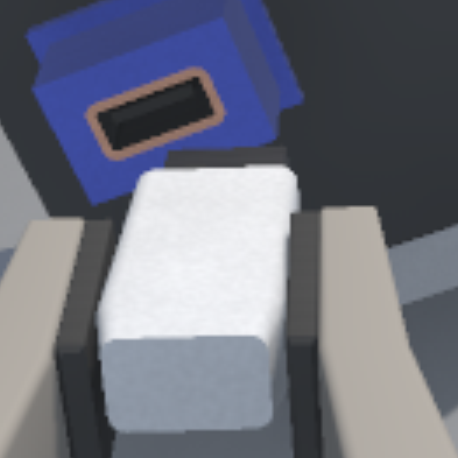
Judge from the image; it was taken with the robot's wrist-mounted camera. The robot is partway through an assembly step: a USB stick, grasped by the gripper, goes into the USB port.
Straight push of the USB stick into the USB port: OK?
Not yet. Swing the USB stick's tail end 4.1 degrees farther from the camera, pivoting on its tip. Turn it 18.8 degrees counterclockwise, as seen from its tail end. Shift the USB stick 8.5 mm left and 3.2 mm farther from the camera. Then guide it straight in.
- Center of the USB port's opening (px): (155, 114)
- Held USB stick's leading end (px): (228, 168)
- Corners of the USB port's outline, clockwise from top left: (94, 113), (198, 75), (216, 114), (113, 152)
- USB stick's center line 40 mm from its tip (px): (194, 344)
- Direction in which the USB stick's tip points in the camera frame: [0.01, -0.49, 0.87]
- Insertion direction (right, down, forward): [0.00, -0.56, 0.83]
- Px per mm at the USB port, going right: 9.3
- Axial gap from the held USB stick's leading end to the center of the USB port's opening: 16.5 mm
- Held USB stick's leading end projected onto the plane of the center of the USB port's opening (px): (237, 103)
